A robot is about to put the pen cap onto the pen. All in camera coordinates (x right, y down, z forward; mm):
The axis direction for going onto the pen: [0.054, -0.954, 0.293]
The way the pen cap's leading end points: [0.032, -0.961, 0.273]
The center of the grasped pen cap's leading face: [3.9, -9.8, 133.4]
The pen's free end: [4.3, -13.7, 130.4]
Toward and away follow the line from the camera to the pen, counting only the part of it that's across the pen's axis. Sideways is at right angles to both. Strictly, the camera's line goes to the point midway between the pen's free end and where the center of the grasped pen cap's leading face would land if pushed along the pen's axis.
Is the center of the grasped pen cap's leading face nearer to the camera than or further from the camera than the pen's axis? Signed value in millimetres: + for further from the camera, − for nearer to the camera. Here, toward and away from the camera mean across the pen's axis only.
4.0
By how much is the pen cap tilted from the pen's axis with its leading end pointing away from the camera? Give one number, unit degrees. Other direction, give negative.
-1
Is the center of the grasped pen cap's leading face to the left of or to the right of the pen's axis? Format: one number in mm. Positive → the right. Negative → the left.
-0.4
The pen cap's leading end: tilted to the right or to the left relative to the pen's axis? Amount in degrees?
Left, 1°
